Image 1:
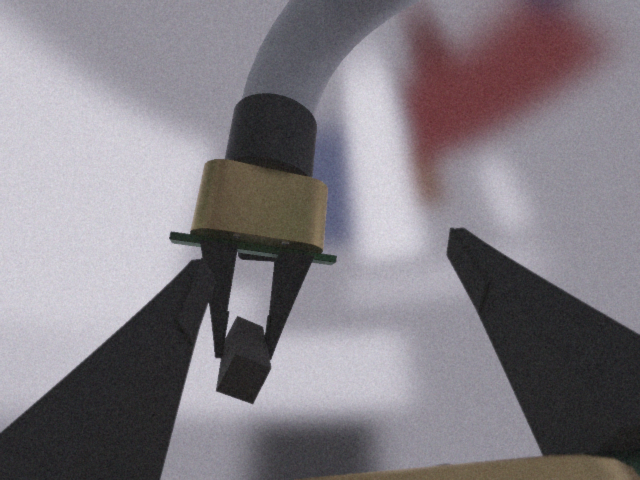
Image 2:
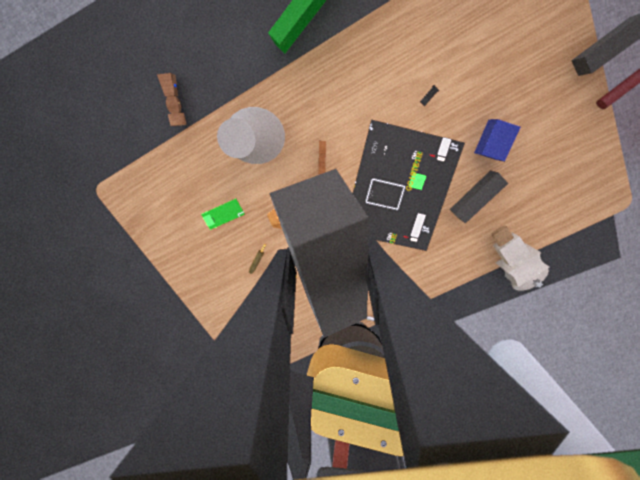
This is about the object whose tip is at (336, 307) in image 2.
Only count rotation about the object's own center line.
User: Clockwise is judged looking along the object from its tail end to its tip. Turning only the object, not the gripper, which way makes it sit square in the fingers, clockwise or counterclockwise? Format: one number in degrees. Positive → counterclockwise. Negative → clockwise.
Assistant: -18
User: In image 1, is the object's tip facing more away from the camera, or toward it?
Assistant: Toward
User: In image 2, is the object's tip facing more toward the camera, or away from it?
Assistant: Away
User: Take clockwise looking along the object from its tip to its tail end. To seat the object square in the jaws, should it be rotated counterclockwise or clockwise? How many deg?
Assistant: Counterclockwise, 18 degrees
